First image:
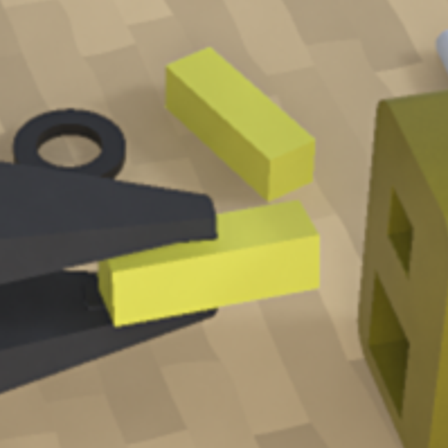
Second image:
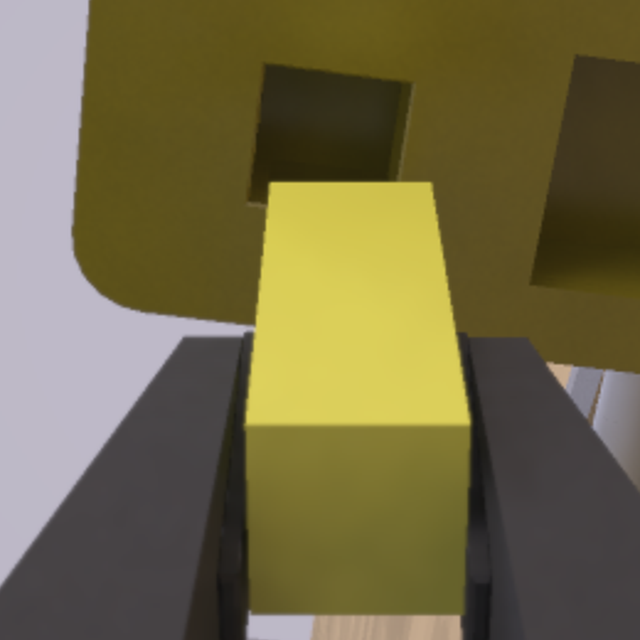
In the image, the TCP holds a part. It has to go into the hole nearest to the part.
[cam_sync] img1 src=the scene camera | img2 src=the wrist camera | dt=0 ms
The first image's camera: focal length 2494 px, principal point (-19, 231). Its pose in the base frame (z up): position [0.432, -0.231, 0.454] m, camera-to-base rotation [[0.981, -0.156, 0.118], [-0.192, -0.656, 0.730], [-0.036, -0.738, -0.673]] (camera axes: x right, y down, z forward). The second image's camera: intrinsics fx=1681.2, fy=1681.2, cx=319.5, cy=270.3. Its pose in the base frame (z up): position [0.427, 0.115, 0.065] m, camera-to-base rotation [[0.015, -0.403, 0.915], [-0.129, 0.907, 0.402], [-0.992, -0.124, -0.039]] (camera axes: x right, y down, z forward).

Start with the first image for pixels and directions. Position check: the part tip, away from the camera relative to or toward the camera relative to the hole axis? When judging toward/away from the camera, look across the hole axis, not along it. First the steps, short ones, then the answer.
The first image: tip at (309, 243), hole at (399, 231)
The second image: tip at (350, 256), hole at (329, 144)
Let g be the gap along the axis, d the offset away from the first image's camera, and s the offset downward in the first image
s ≈ -0.6 mm
In the first image it looks 21.1 mm out along the axis: 0.96 g + 0.28 d = 21.1
In the second image it looks 10.6 mm out along the axis: 0.33 g + 0.74 d - 0.58 s = 10.6
Solving: g = 20.6 mm, d = 4.7 mm
Final answer: Away

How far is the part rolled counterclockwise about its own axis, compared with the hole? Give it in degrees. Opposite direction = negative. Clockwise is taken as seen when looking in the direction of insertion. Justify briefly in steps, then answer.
Across its tip, its midline runs from (308, 270) to (309, 217)
Matched to the hole, that would run from (307, 267) to (310, 219)
So it's rolled about 8° counterclockwise
Final answer: 8

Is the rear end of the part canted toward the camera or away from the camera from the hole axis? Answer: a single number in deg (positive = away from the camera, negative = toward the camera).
-1

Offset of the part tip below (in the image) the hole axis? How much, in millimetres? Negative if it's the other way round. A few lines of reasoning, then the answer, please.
Tip at (309, 243), hole at (399, 231)
Gap along the axis ≈ 20.7 mm
Pushed straight in, it lands at (394, 229)
Its miss has a component of 2.6 px up in the image
Scale that way ≈ 4.27 px/mm
Offset = 2.6 / 4.27 = 0.6 mm
Final answer: -0.6
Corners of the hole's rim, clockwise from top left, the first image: (391, 184), (413, 228), (407, 278), (387, 234)
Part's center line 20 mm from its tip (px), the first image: (226, 258)
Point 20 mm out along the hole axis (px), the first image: (317, 245)
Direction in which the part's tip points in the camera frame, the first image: [0.98, -0.17, 0.13]
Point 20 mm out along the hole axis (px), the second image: (327, 214)
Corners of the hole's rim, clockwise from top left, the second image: (264, 65), (412, 84), (391, 221), (248, 203)
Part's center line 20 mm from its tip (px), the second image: (352, 344)
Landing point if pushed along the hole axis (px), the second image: (350, 180)
